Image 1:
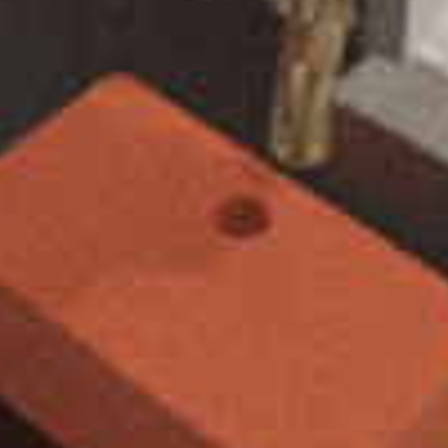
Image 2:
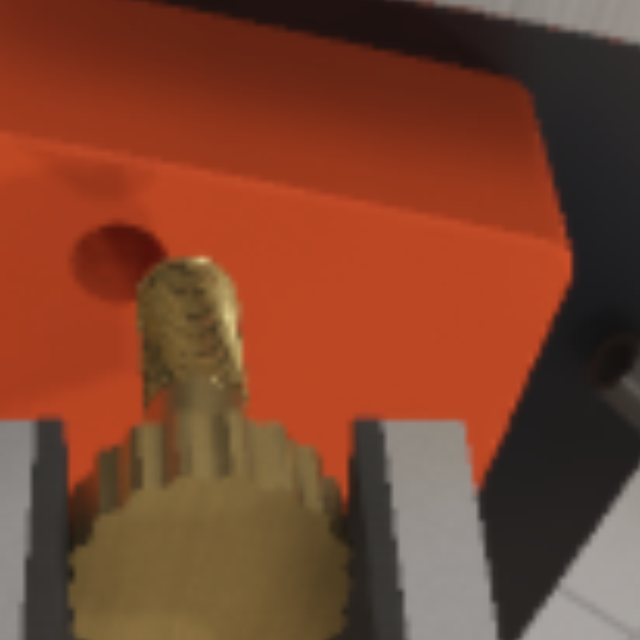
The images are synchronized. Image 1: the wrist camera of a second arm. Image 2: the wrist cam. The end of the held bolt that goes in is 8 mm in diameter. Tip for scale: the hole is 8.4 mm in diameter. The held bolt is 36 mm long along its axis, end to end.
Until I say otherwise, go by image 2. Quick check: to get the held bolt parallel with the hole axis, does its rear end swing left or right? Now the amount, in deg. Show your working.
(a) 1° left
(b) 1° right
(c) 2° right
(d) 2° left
Tip at (186,296)
30 mm back along its center line: (205,532)
If it were straight, that would be at (190,564)
The difference has a component of 14.2 px right
At about 14.65 px/mm, that's 14.2 / 14.65 = 1.0 mm
Its rear end leans asin(1.0 / 30) = 2° that way, so its tip points left
=> d

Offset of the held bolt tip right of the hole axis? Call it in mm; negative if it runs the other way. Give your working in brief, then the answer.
Tip at (186,296), hole at (119,264)
Gap along the axis ≈ 11.9 mm
Pushed straight in, it lands at (185,209)
Its miss has a component of 65.9 px right
Scale that way ≈ 11.82 px/mm
Offset = 65.9 / 11.82 = 5.6 mm
=> 5.6

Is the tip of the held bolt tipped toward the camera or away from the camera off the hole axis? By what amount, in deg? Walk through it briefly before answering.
Tip at (186,296)
30 mm back along its center line: (205,532)
If it were straight, that would be at (190,564)
The difference has a component of 30.4 px toward the camera
At about 10.63 px/mm, that's 30.4 / 10.63 = 2.9 mm
Its rear end leans asin(2.9 / 30) = 6° that way, so its tip points away from the camera
=> away, 6°

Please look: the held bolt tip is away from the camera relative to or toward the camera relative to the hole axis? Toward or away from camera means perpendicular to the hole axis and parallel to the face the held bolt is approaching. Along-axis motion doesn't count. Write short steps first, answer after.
Image 2: tip at (186,296), hole at (119,264)
Image 1: tip at (297,147), hole at (242,217)
Let g be the gap along the axis, d the offset away from image 2's camera, and s the offset to the right in image 2
s ≈ 5.6 mm
In image 2 it looks 2.4 mm out along the axis: 0.59 g + 0.8 d - 0.02 s = 2.4
In image 1 it looks 9.9 mm out along the axis: 0.68 g - 0.65 d - 0.33 s = 9.9
Solving: g = 11.9 mm, d = -5.6 mm
=> toward

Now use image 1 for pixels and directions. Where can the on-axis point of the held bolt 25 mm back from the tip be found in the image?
(317,5)

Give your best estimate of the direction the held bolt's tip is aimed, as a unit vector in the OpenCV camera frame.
[-0.06, 0.85, 0.53]

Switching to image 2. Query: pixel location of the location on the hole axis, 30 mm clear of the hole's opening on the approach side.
(112,505)

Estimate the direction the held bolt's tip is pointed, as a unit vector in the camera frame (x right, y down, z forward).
[-0.04, -0.61, 0.79]

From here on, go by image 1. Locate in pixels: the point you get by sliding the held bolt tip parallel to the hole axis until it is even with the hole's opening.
(294,206)
